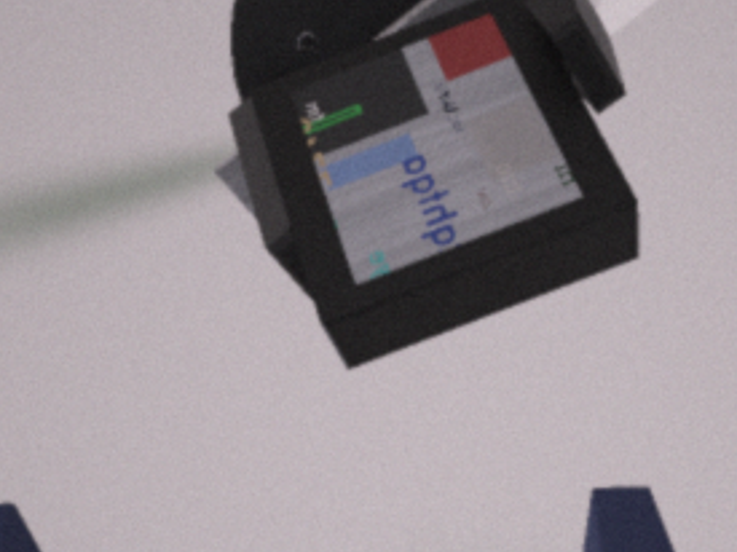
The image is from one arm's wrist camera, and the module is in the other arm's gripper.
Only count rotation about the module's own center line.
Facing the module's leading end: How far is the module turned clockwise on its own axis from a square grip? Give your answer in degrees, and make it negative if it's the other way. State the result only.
17
